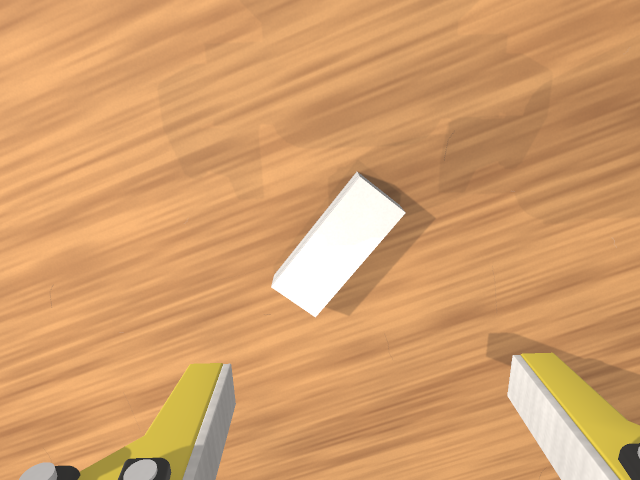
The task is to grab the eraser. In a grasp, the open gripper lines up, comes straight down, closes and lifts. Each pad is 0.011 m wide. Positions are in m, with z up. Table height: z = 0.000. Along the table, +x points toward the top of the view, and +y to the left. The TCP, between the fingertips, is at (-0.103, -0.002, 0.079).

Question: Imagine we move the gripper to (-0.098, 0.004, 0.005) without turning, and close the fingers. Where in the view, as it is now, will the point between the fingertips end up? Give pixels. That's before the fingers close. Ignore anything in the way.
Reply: (333, 245)

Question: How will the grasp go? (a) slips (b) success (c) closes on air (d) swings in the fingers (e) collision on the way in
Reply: b
